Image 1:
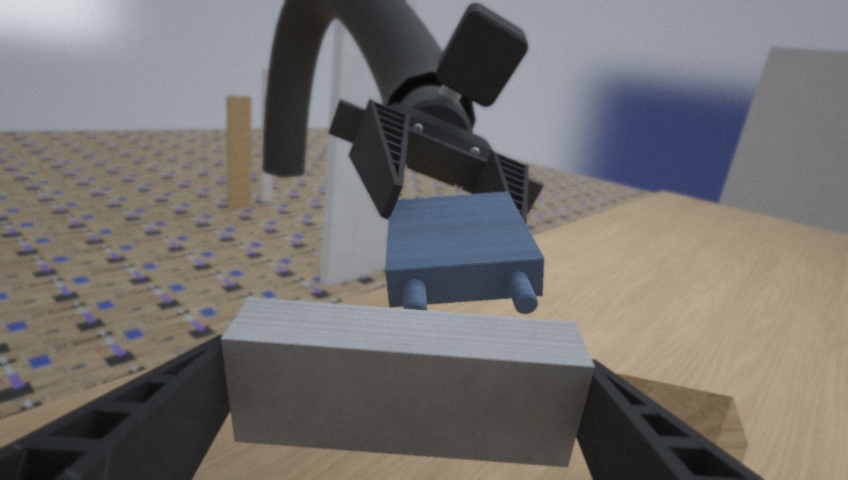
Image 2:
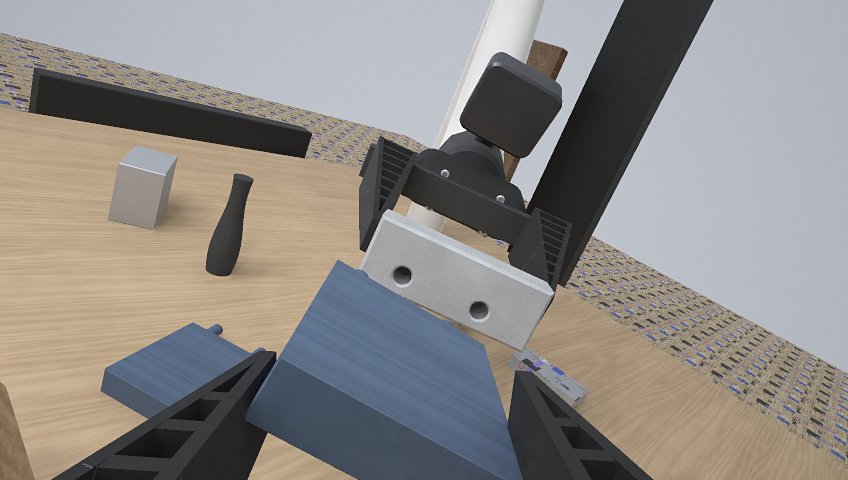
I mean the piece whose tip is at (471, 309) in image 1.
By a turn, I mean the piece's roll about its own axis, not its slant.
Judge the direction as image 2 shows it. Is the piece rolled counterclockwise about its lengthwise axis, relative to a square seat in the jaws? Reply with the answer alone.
no
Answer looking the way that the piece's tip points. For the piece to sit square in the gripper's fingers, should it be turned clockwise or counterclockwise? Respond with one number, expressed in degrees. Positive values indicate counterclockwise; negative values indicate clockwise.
+27
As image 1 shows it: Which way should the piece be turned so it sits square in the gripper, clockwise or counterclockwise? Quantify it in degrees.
27° clockwise
